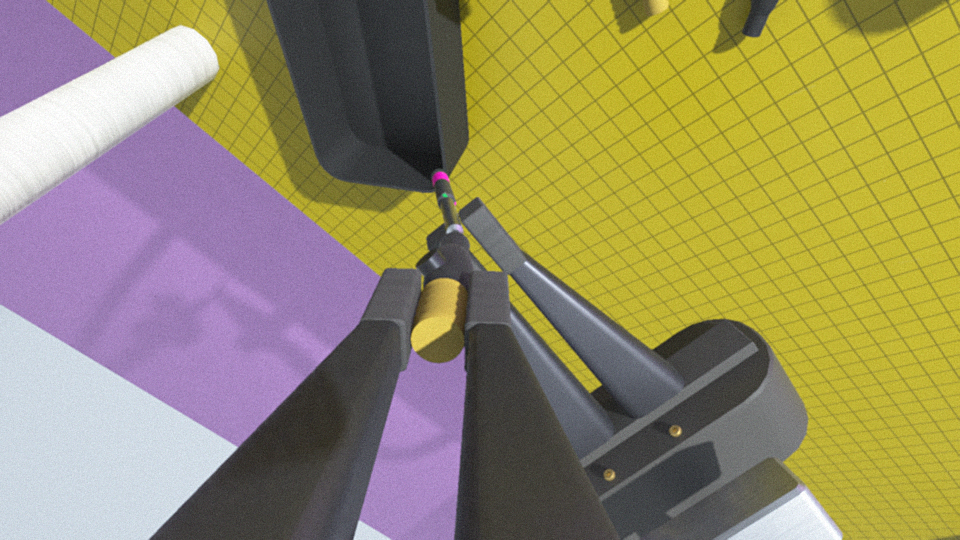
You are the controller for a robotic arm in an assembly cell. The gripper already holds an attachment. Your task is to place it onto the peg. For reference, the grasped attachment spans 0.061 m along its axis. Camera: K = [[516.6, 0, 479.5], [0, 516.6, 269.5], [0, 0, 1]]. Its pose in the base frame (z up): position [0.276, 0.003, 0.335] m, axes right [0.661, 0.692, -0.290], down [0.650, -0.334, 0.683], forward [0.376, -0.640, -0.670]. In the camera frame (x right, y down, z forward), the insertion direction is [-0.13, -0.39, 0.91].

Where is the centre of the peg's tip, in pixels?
[455, 233]

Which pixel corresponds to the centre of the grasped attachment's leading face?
[455, 245]

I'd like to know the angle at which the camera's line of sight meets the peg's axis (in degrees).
20°

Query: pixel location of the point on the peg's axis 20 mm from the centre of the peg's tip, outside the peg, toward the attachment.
[461, 255]

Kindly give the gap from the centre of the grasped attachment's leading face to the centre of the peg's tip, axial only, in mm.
4.0 mm

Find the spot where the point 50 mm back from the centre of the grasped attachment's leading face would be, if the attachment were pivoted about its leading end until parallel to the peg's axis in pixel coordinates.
[473, 316]

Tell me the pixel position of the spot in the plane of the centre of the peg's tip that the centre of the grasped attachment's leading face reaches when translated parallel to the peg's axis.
[453, 241]

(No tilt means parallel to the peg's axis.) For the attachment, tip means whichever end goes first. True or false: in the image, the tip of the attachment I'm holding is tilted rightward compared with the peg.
True

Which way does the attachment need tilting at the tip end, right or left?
Left

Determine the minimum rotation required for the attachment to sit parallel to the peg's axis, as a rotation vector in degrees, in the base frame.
[-7, 5, -3]

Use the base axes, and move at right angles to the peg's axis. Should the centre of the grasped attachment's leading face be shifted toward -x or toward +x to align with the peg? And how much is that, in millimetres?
-x, 1.7 mm

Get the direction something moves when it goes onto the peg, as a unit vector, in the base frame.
[0.00, -0.55, -0.84]

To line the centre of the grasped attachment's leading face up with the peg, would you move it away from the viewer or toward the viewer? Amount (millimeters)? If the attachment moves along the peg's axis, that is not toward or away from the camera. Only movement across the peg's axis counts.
Toward, 2.6 mm

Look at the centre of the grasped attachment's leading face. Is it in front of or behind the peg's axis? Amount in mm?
Behind, 2.6 mm
